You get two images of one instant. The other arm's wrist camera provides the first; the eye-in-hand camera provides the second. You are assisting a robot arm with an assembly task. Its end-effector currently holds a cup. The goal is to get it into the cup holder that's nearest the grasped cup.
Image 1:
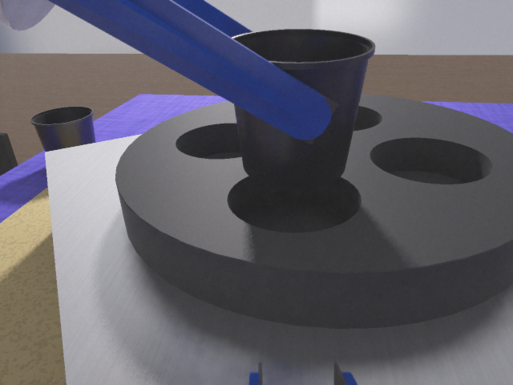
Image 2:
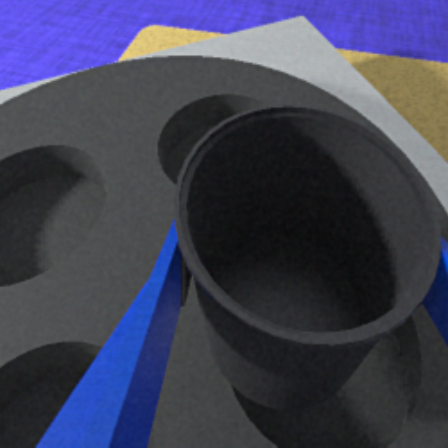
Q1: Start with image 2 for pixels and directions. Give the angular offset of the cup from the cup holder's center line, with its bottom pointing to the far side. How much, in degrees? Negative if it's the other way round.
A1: -2
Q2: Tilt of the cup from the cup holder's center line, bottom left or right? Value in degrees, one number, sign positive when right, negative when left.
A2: -3
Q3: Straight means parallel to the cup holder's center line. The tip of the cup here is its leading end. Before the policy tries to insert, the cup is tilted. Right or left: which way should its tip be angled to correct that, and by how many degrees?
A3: Right, 3 degrees
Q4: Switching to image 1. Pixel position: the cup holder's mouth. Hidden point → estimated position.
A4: (293, 195)
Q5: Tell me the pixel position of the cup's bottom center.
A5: (293, 163)
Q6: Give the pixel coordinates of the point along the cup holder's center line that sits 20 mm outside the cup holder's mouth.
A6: (293, 150)
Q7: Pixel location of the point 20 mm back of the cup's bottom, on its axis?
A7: (295, 118)
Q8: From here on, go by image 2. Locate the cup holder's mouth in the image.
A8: (319, 330)
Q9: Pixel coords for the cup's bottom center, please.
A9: (282, 308)
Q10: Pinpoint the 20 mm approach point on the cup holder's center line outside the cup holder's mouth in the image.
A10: (325, 295)
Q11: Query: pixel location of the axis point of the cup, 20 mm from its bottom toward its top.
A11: (290, 268)
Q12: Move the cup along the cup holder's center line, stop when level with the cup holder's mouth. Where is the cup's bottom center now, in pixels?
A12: (281, 325)
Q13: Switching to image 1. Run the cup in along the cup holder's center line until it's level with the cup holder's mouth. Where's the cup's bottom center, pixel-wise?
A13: (293, 183)
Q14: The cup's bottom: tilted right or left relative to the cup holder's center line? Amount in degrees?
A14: 1° left
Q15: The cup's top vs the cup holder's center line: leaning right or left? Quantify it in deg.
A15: 1° right
